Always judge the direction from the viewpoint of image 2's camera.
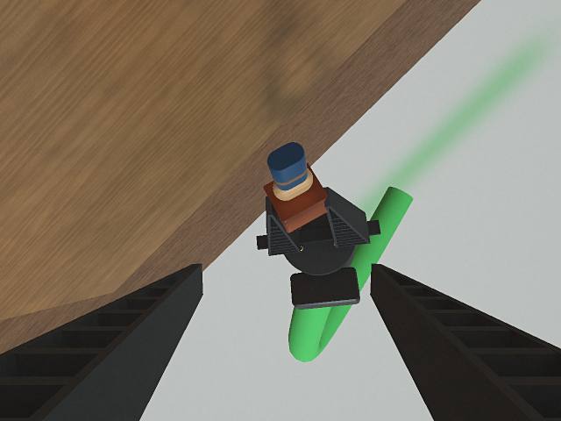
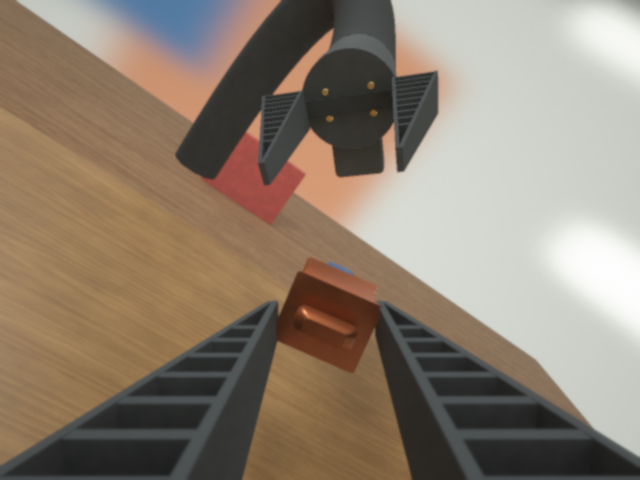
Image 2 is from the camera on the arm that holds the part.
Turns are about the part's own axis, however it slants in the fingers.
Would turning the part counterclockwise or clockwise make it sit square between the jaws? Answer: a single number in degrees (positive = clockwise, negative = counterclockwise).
-23
